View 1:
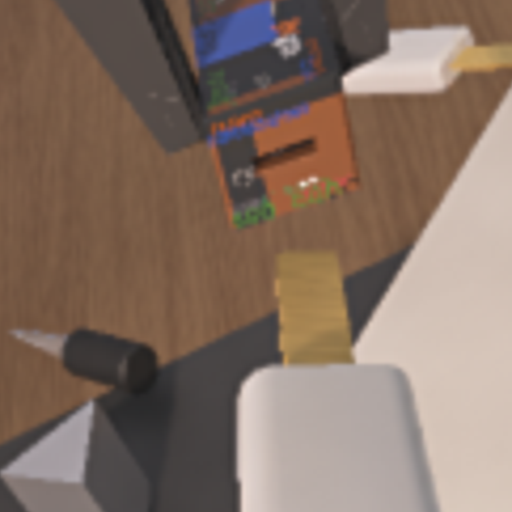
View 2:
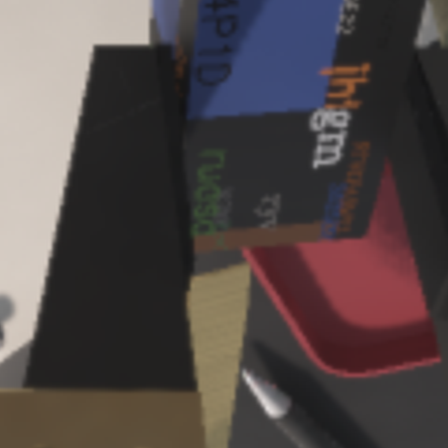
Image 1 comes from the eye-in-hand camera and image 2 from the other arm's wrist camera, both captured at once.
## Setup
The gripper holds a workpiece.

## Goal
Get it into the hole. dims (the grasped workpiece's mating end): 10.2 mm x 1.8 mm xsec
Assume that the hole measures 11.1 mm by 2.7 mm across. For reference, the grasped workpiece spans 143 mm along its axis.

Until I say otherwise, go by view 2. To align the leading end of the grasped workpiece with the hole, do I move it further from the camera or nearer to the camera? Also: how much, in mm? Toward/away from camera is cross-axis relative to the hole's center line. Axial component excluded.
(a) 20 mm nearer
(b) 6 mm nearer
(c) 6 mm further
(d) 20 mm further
b
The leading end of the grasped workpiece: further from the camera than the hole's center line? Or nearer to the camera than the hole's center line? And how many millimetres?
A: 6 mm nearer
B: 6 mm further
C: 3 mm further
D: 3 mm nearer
B
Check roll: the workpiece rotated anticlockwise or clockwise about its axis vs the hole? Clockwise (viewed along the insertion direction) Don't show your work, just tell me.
clockwise
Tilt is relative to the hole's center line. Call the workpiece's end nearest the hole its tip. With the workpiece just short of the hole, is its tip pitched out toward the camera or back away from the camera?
Back away from the camera
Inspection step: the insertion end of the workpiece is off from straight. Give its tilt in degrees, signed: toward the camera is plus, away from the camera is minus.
-7.4°
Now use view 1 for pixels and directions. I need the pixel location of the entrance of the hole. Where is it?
[284, 156]
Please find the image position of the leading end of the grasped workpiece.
[305, 254]
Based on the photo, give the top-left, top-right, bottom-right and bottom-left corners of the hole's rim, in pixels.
[253, 159], [314, 138], [317, 153], [256, 173]
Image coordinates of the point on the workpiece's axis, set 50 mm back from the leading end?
[321, 386]
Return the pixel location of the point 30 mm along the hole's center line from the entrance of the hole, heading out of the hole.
[301, 237]
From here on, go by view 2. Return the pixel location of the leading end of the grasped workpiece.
[220, 271]
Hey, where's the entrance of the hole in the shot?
[248, 189]
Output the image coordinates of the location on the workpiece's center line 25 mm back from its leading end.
[205, 391]
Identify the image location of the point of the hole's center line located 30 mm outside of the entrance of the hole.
[226, 335]
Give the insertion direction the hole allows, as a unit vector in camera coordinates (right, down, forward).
[-0.01, -0.75, -0.66]
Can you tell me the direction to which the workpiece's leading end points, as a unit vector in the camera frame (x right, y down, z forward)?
[0.00, -0.83, -0.55]
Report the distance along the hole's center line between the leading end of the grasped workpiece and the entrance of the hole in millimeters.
23 mm
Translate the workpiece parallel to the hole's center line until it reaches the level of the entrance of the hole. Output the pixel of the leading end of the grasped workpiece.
[236, 155]
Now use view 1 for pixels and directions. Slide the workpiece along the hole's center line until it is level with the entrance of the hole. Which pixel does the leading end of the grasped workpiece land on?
[292, 191]
